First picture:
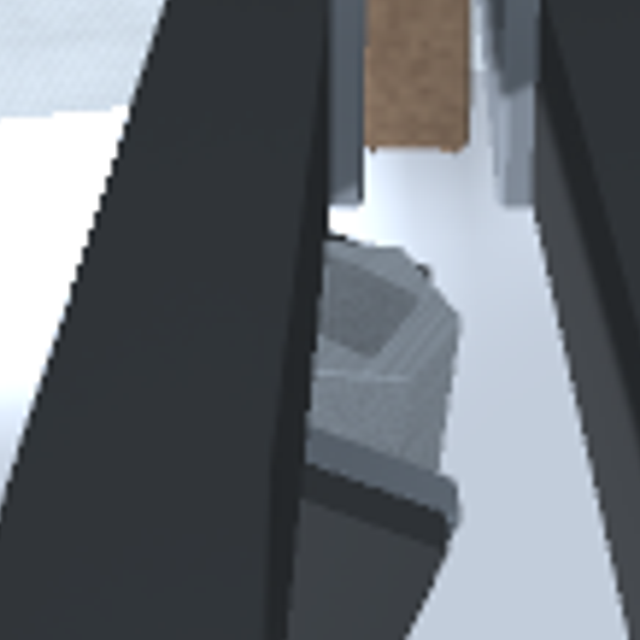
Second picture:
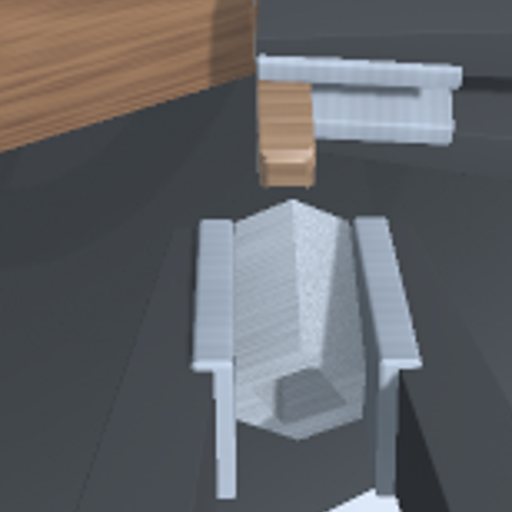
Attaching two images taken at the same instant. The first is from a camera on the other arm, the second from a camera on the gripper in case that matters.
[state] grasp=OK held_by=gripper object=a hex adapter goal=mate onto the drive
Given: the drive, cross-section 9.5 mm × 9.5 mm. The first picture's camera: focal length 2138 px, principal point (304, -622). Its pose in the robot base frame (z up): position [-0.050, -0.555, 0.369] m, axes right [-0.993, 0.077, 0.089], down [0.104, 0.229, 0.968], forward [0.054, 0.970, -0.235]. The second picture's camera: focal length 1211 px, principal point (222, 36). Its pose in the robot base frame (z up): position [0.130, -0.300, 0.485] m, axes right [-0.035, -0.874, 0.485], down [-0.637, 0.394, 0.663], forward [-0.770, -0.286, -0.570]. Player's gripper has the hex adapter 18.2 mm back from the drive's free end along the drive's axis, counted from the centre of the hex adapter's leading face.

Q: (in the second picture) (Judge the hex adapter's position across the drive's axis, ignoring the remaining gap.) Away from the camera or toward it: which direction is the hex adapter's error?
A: Toward the camera.
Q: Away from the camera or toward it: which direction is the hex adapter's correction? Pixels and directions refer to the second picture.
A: Away from the camera.
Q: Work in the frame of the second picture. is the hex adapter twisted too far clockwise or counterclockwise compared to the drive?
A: counterclockwise
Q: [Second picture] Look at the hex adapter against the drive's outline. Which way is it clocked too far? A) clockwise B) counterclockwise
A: B
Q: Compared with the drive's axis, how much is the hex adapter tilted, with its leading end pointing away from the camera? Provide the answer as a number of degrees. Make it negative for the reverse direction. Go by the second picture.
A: +6
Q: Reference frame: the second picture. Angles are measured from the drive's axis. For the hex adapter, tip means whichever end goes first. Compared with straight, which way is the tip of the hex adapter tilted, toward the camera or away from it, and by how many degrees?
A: Away from the camera, 6°
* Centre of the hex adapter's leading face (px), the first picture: (350, 304)
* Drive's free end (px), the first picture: (412, 128)
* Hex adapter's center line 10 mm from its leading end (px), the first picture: (337, 397)
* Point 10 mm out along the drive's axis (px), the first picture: (410, 227)
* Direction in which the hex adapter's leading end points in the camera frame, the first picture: [0.11, -0.96, -0.27]
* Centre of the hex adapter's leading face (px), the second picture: (291, 244)
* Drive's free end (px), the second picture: (287, 174)
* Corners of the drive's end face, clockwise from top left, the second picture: (263, 159), (311, 159), (309, 189), (263, 189)
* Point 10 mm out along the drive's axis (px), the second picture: (289, 222)
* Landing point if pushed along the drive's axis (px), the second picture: (286, 154)
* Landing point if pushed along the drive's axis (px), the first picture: (351, 126)
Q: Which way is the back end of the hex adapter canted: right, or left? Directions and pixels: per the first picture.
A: It's canted left.
